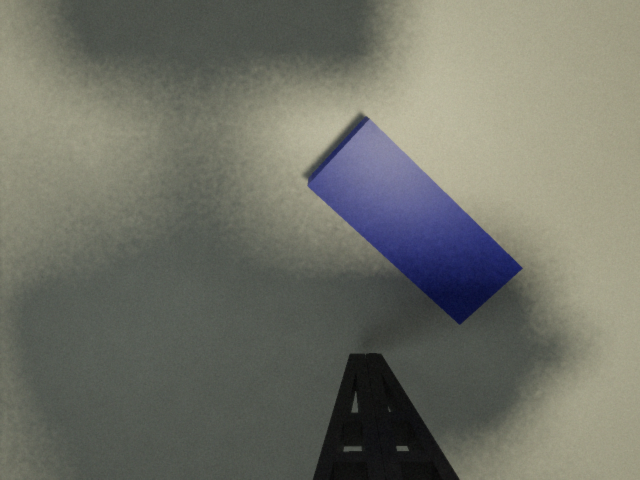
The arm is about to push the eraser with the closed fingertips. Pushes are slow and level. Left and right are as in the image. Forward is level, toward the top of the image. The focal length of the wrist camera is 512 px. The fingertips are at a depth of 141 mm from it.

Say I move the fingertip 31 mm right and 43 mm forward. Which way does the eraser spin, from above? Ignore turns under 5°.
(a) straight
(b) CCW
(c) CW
b
